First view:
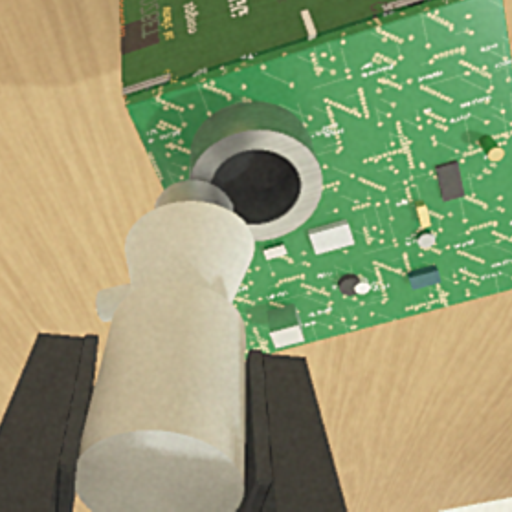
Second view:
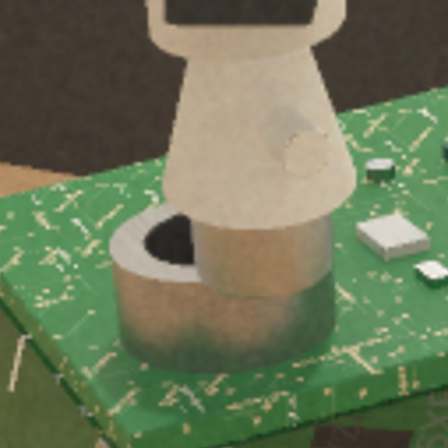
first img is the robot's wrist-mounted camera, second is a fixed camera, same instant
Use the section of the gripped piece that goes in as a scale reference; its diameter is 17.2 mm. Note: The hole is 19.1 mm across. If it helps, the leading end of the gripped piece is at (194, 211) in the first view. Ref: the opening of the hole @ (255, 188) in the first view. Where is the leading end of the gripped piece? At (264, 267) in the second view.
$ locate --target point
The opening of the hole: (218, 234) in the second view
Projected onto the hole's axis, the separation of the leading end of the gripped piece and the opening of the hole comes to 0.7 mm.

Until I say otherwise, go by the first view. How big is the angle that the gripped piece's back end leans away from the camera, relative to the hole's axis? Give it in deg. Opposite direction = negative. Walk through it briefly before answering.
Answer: If it were straight, the gripped piece would be seen about 37° from end-on
It's seen about 38° from end-on
Its back end leans 38 - 37 = 1° further from the camera, so its tip points nearer to the camera
So: 1
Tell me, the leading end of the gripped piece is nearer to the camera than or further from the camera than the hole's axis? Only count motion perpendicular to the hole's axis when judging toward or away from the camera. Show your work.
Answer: The first view: tip at (194, 211), hole at (255, 188)
The second view: tip at (264, 267), hole at (218, 234)
Let g be the gap along the axis, d the offset away from the first view's camera, and s the offset to the right in the first view
s ≈ -13.5 mm
In the first view it looks 3.2 mm out along the axis: 0.58 g + 0.81 d + 0.07 s = 3.2
In the second view it looks -4.6 mm out along the axis: 0.92 g + 0.02 d + 0.4 s = -4.6
Solving: g = 0.8 mm, d = 4.6 mm
So: further
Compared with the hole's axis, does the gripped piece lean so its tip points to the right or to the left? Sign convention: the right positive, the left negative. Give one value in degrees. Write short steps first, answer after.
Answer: Tip at (194, 211)
50 mm back along its center line: (165, 429)
If it were straight, that would be at (189, 426)
The difference has a component of 24.6 px to the left
At about 6.95 px/mm, that's 24.6 / 6.95 = 3.5 mm
Its back end leans asin(3.5 / 50) = 4° that way, so its tip points to the right
So: 4
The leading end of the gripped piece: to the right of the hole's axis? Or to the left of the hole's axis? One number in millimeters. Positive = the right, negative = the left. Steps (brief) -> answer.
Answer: Tip at (194, 211), hole at (255, 188)
Gap along the axis ≈ 0.7 mm
Pushed straight in, it lands at (194, 208)
Its miss has a component of 62.7 px to the left
Scale that way ≈ 4.63 px/mm
Offset = 62.7 / 4.63 = 13.5 mm
So: -13.5
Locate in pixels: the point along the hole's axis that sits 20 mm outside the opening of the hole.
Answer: (264, 251)
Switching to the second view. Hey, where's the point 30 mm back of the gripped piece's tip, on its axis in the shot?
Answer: (248, 42)
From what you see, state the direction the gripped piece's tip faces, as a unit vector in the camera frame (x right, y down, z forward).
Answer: [0.15, 0.82, 0.55]
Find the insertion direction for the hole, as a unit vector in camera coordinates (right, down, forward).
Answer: [0.15, 0.86, 0.49]
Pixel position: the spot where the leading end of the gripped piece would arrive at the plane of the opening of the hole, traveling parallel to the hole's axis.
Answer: (265, 272)
